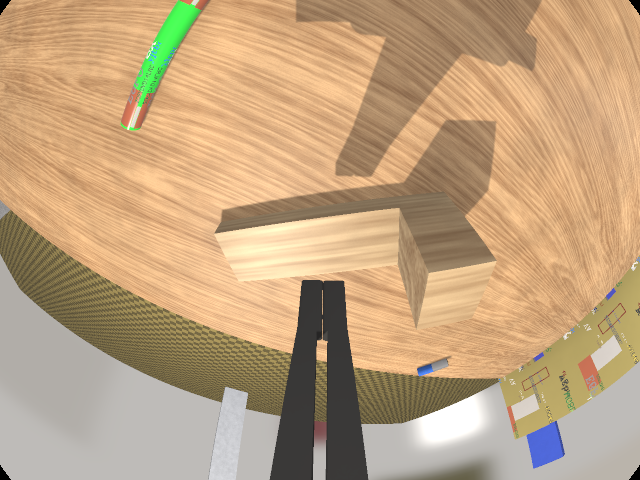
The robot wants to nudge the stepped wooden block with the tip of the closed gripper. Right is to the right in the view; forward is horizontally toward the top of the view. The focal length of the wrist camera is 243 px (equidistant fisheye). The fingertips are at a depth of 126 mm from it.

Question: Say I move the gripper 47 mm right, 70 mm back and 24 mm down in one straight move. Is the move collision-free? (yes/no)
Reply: yes
